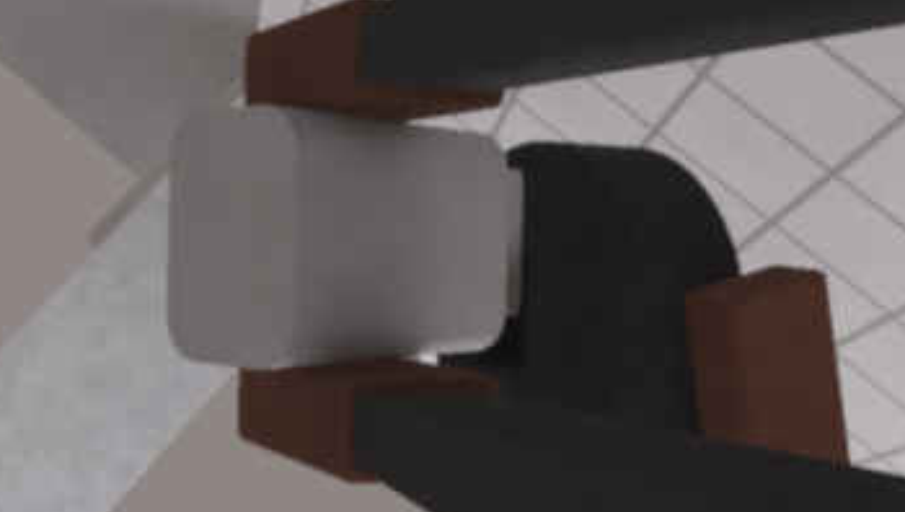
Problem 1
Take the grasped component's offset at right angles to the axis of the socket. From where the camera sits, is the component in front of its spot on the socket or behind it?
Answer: in front
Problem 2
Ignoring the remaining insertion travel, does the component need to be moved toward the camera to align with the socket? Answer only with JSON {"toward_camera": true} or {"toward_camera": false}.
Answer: {"toward_camera": false}
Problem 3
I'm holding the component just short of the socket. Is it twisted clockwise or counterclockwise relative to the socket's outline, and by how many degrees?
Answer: Counterclockwise, 3.5 degrees.
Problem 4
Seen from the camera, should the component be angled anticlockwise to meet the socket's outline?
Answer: No
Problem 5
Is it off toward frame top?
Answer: Yes
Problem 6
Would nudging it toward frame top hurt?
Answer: Yes
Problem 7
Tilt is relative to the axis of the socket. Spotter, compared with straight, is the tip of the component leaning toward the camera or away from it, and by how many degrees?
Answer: Away from the camera, 18.4°
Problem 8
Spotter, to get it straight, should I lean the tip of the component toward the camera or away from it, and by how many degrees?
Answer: Toward the camera, 18.4°
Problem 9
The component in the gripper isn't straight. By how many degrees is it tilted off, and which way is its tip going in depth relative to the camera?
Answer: 18.4°, tip away from the camera
